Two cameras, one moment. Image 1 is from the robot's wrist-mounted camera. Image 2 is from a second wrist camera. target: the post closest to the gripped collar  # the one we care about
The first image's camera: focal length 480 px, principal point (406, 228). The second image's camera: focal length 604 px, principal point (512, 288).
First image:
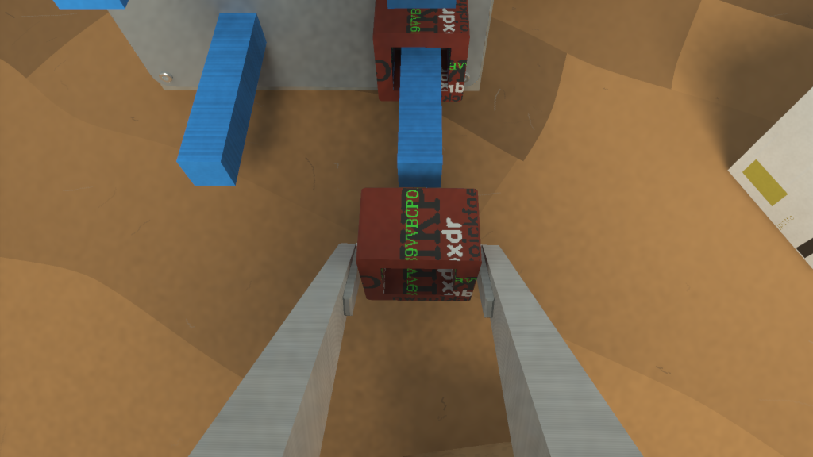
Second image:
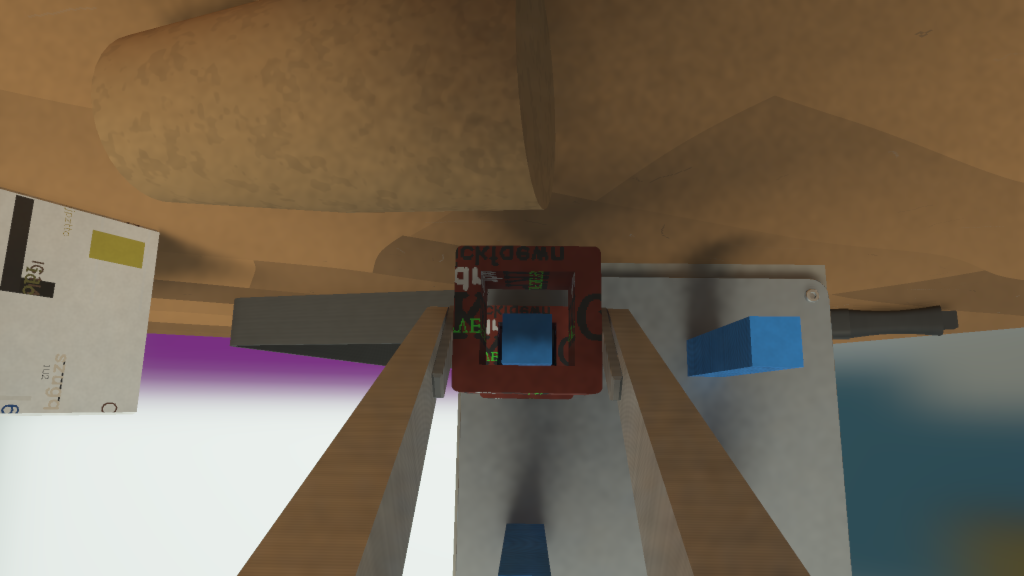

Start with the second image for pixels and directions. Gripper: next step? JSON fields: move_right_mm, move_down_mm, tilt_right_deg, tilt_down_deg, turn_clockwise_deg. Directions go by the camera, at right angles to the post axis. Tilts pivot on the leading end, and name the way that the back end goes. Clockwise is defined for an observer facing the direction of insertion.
{"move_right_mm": -0.1, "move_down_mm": 0.6, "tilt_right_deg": 0, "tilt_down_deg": 0, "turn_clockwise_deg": 0}
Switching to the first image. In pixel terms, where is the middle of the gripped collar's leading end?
(419, 215)
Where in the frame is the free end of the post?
(419, 175)
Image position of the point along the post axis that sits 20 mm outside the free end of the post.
(418, 249)
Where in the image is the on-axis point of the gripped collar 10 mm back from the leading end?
(418, 253)
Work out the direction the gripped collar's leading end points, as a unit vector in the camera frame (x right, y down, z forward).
[0.02, -0.89, 0.45]
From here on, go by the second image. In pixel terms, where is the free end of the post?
(527, 338)
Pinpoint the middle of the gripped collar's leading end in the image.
(527, 329)
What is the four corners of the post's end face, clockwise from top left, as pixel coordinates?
(502, 313), (552, 313), (551, 363), (501, 363)
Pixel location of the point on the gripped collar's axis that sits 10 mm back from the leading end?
(527, 323)
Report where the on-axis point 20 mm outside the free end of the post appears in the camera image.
(527, 327)
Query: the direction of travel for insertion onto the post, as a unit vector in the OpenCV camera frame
[0.02, 0.18, 0.98]
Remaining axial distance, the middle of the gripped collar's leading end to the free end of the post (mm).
11 mm
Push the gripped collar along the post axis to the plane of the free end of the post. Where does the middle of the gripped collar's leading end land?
(527, 335)
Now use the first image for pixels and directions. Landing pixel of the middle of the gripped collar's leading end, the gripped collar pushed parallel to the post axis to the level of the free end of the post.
(419, 177)
